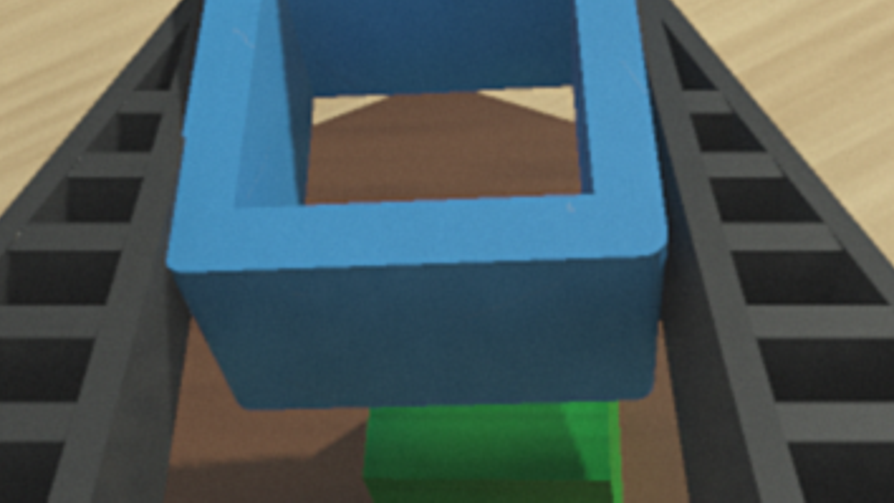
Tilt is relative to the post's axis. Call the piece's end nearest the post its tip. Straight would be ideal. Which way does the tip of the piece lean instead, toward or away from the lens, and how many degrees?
Away from the lens, 3°
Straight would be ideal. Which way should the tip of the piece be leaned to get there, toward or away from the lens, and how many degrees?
Toward the lens, 3°
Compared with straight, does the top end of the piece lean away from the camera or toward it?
toward
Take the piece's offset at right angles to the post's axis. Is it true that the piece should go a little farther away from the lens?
No
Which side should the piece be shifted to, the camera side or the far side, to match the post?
The camera side, 7.7 mm.
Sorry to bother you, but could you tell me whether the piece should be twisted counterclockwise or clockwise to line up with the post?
Clockwise
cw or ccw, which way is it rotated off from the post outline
ccw
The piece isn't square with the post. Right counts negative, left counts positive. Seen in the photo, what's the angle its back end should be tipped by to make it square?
3°
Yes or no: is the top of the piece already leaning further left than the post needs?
no
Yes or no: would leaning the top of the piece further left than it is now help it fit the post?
yes
